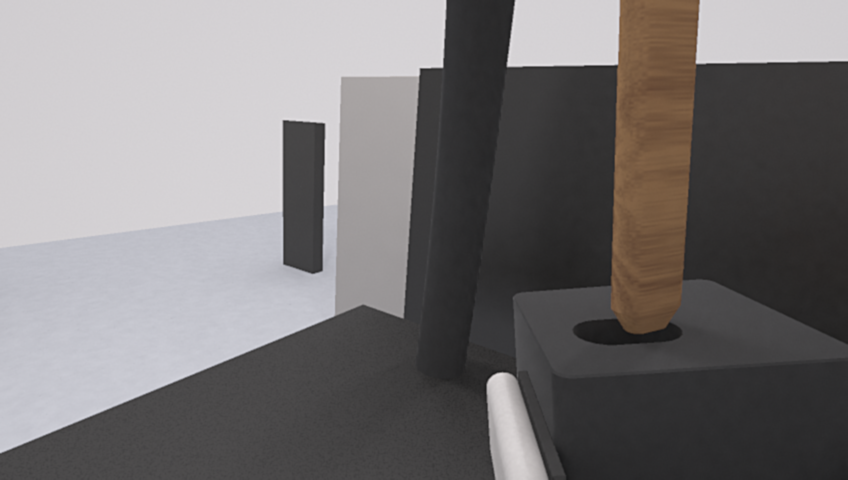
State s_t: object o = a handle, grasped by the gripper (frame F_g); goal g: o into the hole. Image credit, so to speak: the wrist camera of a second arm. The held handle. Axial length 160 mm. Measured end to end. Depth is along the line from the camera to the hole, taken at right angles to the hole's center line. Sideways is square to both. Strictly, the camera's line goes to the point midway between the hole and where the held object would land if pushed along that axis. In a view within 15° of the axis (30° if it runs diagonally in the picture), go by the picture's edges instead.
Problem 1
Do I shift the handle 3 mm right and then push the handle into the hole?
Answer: No. That move goes the wrong way. Twist the handle 21° clockwise, as seen from its back end. Move the handle 3 mm left. Then slide it straight in.

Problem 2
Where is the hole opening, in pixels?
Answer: [625, 330]

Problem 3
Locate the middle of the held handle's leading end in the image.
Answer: [644, 327]

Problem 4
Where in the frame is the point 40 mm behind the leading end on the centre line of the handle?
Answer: [655, 85]

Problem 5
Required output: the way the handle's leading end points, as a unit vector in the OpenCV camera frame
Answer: [0.06, 0.98, 0.20]

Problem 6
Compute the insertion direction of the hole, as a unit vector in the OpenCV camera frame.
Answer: [0.09, 0.98, 0.19]

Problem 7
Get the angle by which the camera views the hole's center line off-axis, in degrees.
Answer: 68°

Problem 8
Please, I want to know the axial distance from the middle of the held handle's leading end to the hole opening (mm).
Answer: 0 mm

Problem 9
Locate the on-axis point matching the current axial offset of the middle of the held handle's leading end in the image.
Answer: [625, 328]
